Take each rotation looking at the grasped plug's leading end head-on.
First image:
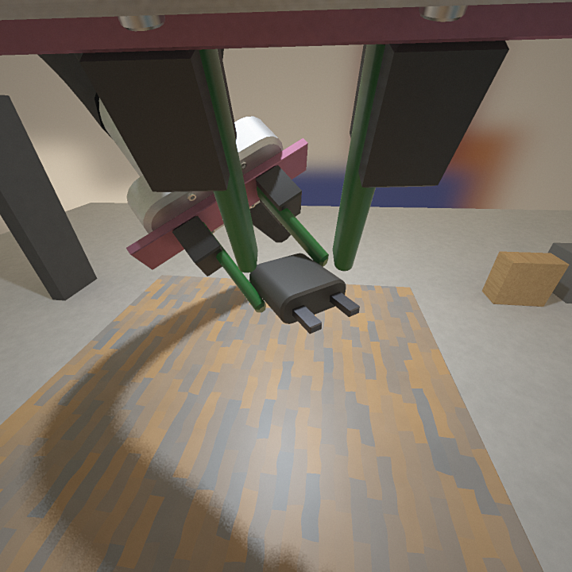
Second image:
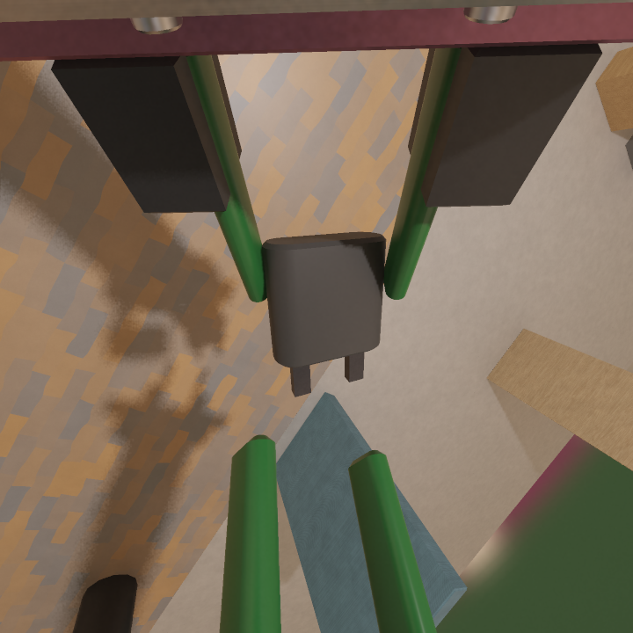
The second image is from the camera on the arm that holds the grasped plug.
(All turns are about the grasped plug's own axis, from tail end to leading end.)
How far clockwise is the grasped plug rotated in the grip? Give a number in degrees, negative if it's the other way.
23

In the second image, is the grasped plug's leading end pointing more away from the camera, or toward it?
Away
